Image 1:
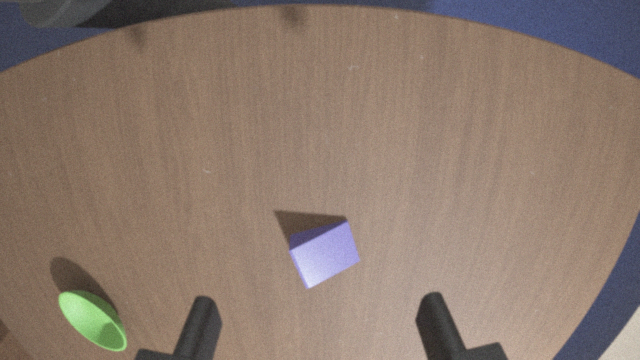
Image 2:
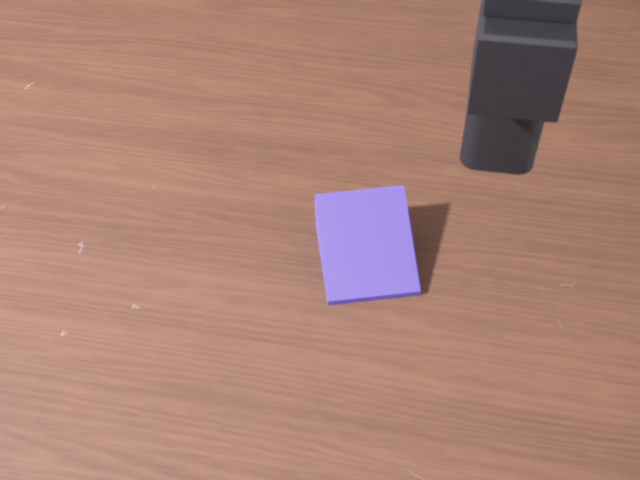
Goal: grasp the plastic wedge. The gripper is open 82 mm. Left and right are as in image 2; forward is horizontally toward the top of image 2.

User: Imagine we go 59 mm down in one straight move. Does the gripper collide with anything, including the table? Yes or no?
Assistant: No
